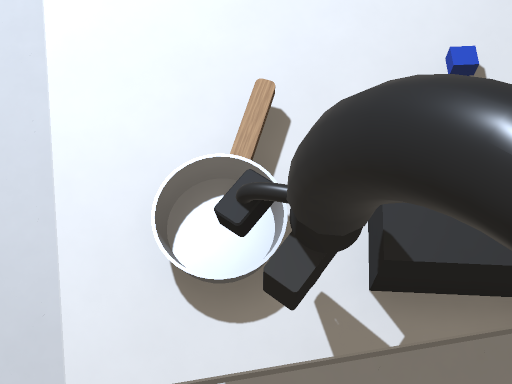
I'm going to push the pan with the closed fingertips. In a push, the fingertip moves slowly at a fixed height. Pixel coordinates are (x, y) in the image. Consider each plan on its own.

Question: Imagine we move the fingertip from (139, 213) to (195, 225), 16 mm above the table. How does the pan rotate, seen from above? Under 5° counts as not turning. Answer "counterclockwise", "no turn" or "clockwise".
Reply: counterclockwise

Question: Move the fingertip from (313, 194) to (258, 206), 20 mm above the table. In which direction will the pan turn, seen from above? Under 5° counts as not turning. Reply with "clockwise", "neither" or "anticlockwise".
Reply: neither

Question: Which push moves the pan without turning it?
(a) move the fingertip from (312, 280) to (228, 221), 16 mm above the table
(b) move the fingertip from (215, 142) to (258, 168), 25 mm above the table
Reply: (a)

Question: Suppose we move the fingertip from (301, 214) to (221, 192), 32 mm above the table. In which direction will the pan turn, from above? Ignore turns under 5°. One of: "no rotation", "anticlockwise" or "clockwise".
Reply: anticlockwise

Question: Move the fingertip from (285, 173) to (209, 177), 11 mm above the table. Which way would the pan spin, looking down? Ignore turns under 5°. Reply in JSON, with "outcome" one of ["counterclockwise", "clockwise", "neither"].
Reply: {"outcome": "counterclockwise"}

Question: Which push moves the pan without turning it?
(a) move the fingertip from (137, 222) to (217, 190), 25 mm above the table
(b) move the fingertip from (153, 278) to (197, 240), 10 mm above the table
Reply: (b)

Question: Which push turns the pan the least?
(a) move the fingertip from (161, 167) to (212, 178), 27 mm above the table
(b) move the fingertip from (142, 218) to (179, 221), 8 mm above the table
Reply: (b)
